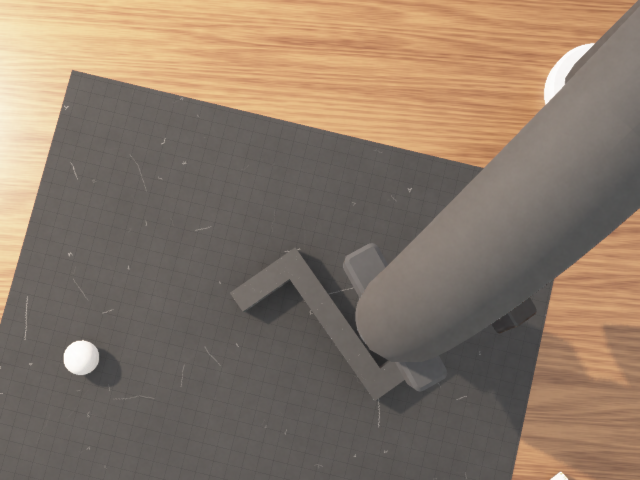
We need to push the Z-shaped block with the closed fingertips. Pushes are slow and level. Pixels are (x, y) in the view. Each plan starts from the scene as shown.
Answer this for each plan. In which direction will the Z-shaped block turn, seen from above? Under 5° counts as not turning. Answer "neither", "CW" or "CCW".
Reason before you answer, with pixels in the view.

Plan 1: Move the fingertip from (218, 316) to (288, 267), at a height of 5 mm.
Center of mass: (334, 323)
Looking along the push, its line passes 67 mm left of the center of mass.
Pushing on the left turns it clockwise.
Answer: CW

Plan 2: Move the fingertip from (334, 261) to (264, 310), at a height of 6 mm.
Center of mass: (334, 323)
Looking along the push, its line passes 46 mm right of the center of mass.
Pushing on the right turns it counterclockwise.
Answer: CCW

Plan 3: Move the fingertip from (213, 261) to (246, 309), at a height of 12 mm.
Center of mass: (334, 323)
Looking along the push, its line passes 58 mm right of the center of mass.
Pushing on the right turns it counterclockwise.
Answer: CCW

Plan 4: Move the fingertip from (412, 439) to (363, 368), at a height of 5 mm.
Center of mass: (334, 323)
Looking along the push, its line passes 2 mm left of the center of mass.
That leaves almost no lever to turn it.
Answer: neither

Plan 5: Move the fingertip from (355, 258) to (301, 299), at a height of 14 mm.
Center of mass: (334, 323)
Looking along the push, its line passes 35 mm right of the center of mass.
Pushing on the right turns it counterclockwise.
Answer: CCW

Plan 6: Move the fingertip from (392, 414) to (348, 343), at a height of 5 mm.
Center of mass: (334, 323)
Looking along the push, its line passes 1 mm right of the center of mass.
That leaves almost no lever to turn it.
Answer: neither

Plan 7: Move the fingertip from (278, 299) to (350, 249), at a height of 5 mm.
Center of mass: (334, 323)
Looking along the push, its line passes 47 mm left of the center of mass.
Pushing on the left turns it clockwise.
Answer: CW

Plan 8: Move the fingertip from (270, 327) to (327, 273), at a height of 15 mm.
Center of mass: (334, 323)
Looking along the push, its line passes 37 mm left of the center of mass.
Pushing on the left turns it clockwise.
Answer: CW
